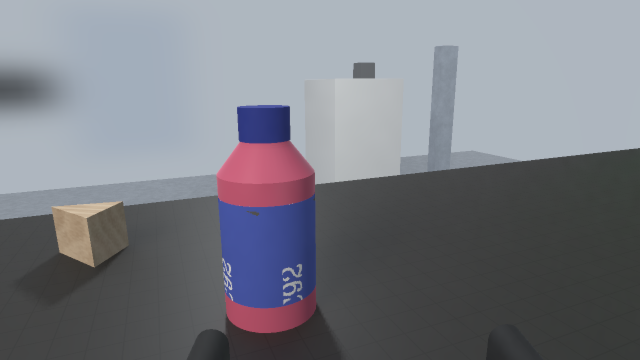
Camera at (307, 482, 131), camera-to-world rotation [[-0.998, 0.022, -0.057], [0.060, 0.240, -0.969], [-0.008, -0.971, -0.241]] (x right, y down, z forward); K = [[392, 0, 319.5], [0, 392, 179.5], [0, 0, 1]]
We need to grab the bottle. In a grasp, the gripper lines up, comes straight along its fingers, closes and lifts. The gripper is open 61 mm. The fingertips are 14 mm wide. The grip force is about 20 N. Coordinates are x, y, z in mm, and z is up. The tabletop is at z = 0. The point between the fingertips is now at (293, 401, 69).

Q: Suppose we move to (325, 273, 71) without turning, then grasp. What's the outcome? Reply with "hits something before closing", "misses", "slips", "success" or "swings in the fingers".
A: success
